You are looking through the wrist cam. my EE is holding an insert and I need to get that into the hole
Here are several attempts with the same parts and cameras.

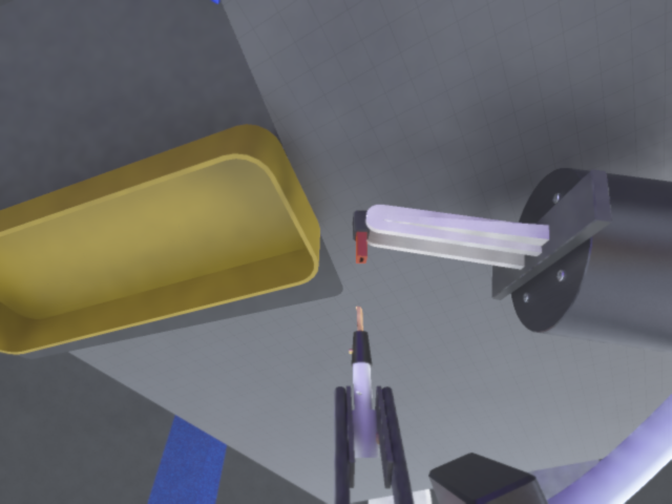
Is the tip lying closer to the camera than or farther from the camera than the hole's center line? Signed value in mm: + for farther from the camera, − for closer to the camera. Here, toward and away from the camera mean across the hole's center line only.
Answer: 0

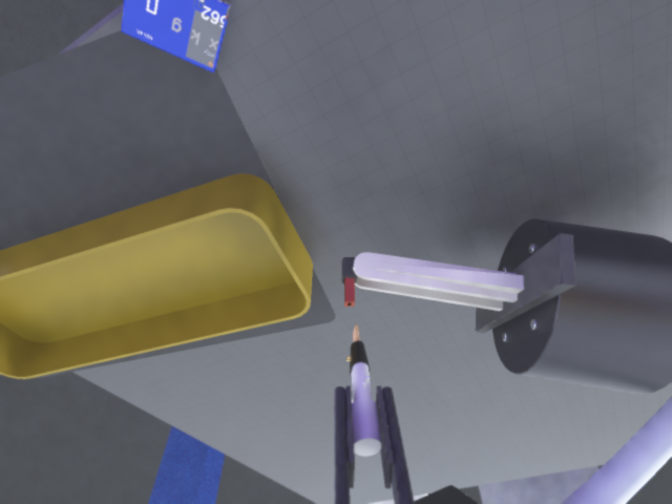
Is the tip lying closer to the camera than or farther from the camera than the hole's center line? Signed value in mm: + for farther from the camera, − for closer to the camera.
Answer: -3

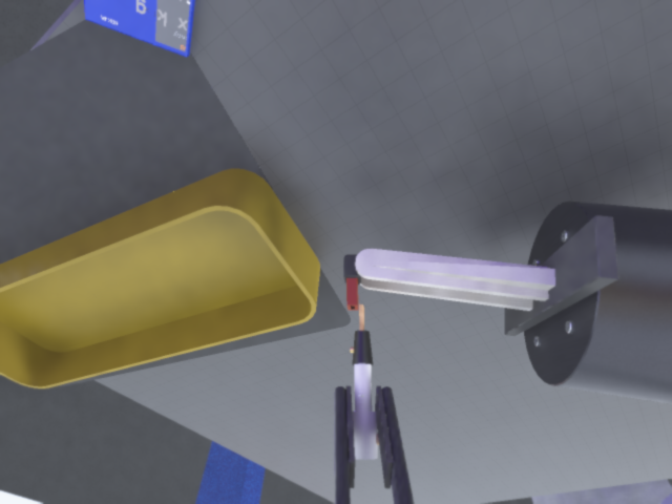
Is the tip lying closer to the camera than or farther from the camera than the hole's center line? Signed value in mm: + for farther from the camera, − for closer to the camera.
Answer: -4
